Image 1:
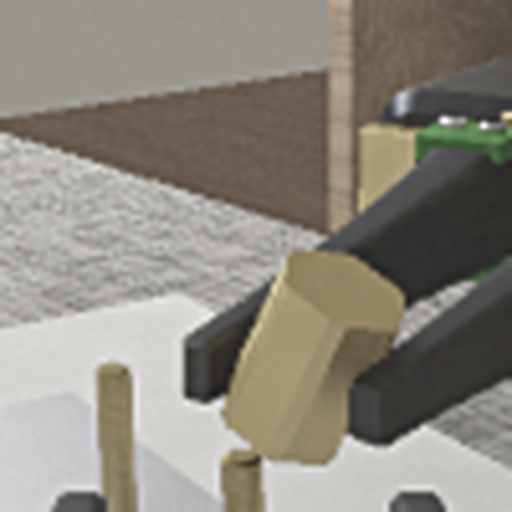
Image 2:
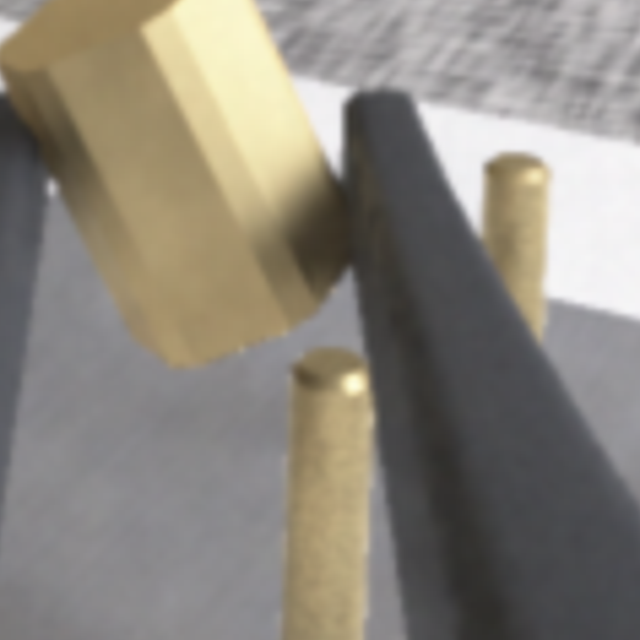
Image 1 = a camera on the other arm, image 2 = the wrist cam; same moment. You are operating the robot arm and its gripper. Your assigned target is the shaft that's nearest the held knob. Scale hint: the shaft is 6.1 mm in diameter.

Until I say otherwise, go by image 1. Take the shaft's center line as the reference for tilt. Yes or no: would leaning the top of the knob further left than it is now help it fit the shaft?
yes

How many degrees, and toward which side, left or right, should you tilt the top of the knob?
22 degrees, left

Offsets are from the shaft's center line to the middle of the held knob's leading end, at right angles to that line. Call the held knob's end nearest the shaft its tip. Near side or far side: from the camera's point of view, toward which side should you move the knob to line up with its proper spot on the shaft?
Far side

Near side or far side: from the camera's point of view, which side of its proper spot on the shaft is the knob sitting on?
Near side

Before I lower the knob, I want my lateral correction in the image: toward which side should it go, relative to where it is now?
The left.

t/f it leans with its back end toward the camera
true

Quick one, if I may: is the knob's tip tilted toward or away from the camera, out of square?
Away

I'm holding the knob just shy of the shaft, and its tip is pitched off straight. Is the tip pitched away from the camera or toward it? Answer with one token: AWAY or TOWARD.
AWAY
